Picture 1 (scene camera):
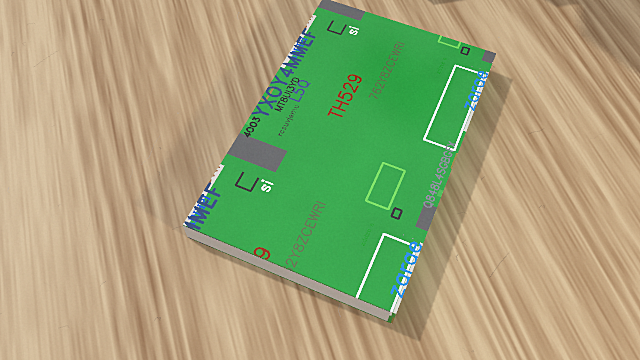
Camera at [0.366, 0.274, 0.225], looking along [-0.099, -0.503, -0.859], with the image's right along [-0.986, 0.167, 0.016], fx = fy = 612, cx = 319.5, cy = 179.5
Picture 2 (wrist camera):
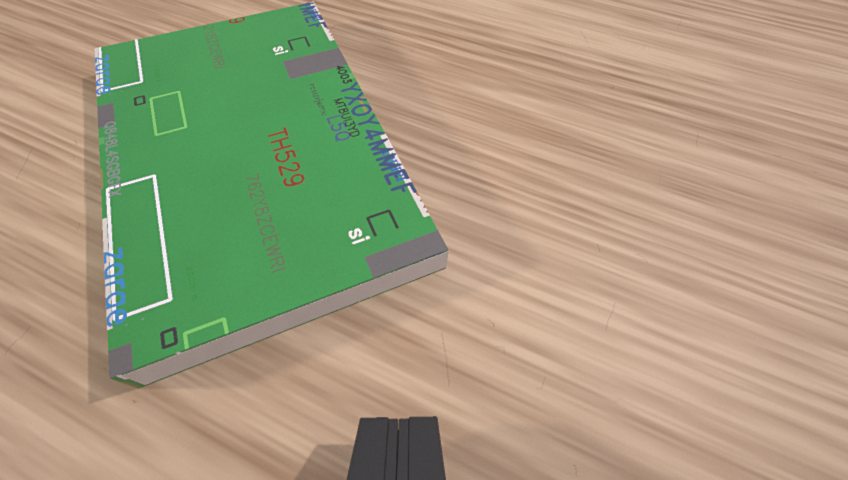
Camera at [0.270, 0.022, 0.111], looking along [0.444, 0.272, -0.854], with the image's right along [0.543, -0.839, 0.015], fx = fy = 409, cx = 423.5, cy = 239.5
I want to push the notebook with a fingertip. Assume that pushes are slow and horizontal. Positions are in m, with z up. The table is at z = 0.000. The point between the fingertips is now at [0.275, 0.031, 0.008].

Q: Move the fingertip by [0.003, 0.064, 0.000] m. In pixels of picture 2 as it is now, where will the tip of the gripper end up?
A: [213, 289]

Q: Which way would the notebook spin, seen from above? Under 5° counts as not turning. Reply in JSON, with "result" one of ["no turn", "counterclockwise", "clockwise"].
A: {"result": "clockwise"}
